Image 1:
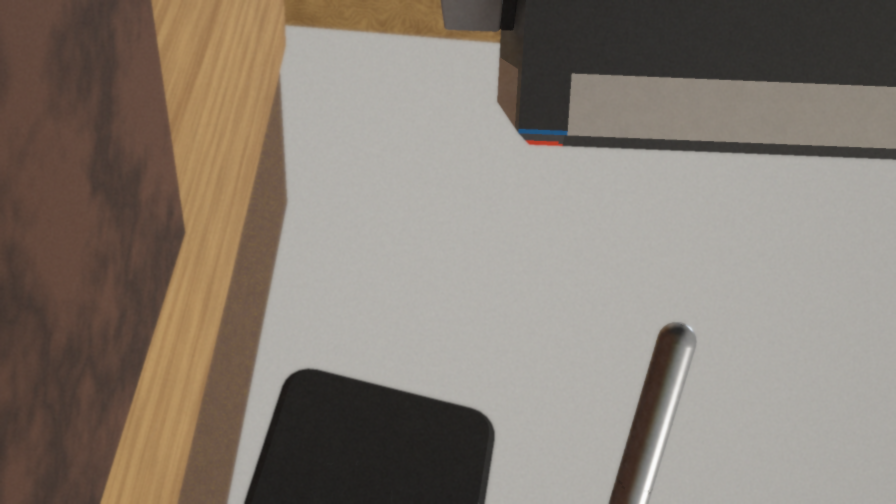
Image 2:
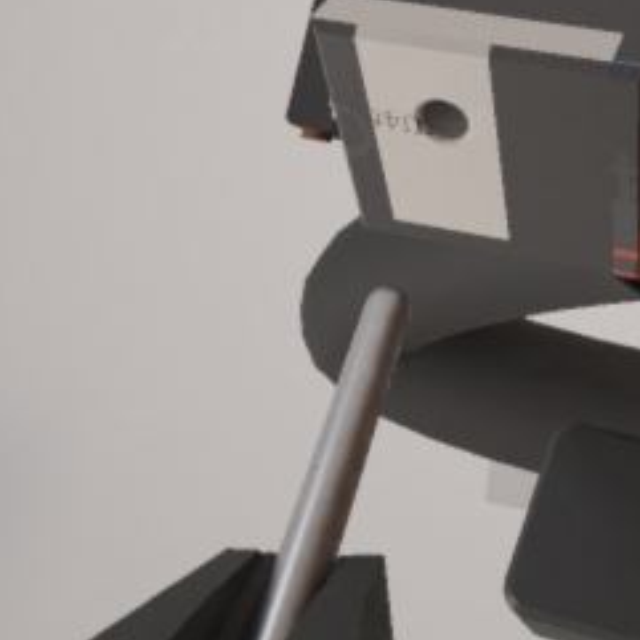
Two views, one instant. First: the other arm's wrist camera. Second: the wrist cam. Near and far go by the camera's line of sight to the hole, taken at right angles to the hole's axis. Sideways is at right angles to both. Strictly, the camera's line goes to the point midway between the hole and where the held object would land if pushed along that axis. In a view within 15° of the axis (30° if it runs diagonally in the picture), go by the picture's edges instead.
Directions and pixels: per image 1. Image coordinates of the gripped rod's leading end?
[682, 323]

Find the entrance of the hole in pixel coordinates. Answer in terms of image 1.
[721, 129]

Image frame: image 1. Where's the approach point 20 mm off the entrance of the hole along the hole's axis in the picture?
[701, 318]

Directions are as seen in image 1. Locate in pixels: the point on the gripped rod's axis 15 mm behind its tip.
[642, 456]

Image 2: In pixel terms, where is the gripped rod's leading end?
[393, 291]

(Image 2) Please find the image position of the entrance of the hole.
[443, 122]

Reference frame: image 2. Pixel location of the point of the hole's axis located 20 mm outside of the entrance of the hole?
[353, 262]

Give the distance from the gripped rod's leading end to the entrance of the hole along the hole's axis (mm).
19 mm

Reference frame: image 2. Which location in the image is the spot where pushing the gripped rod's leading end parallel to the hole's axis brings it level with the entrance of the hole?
[473, 153]

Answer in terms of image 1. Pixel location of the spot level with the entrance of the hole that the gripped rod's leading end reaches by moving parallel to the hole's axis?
[701, 132]

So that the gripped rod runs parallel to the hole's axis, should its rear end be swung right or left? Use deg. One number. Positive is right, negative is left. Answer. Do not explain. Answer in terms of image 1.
10

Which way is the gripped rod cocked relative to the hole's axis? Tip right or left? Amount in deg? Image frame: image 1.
right, 10 degrees

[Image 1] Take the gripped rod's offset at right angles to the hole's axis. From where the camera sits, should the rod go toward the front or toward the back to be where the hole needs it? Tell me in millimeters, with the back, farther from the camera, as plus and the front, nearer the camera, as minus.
+4 mm

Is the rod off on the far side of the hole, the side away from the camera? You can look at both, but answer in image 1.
No

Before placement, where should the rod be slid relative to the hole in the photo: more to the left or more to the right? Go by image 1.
It should be slid more to the right.

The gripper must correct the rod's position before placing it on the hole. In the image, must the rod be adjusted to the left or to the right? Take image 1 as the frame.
To the right

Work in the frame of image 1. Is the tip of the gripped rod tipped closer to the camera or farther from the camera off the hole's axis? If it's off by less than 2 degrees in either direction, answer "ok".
farther

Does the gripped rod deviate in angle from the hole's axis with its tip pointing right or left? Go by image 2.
left
